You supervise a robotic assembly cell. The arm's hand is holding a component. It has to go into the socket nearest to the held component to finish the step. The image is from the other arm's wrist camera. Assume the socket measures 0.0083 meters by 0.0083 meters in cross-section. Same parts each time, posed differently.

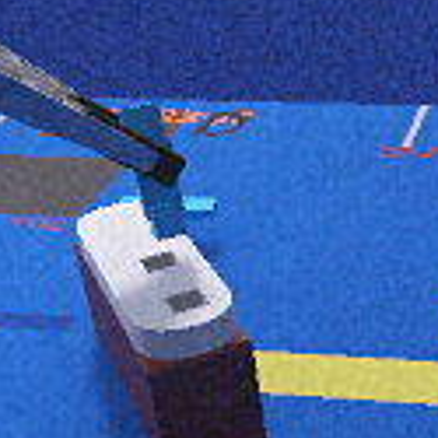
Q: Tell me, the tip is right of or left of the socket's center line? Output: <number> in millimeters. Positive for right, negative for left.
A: 3.6
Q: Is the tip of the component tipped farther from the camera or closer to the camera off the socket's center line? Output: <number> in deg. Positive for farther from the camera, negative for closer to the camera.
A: -17
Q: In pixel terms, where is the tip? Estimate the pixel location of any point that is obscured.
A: (170, 236)
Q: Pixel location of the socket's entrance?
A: (160, 261)
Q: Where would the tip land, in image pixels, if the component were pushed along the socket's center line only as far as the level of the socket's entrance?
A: (174, 257)
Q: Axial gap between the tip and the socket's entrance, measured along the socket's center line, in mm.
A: 5.7 mm

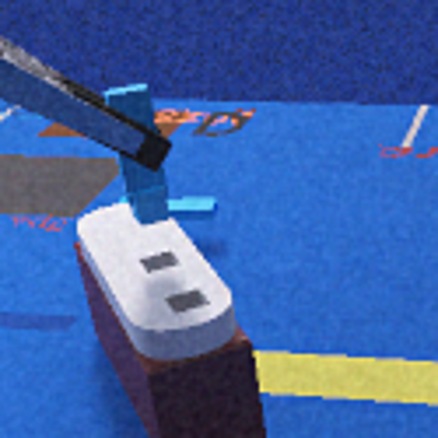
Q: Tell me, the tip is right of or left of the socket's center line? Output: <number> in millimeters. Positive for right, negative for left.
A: 0.0
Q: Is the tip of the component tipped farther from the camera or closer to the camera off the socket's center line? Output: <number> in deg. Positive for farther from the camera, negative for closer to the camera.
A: 0
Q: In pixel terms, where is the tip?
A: (151, 217)
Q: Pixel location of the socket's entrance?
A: (160, 261)
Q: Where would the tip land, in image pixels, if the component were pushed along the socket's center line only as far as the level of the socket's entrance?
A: (160, 261)
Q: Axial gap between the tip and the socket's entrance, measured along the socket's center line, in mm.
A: 11.6 mm
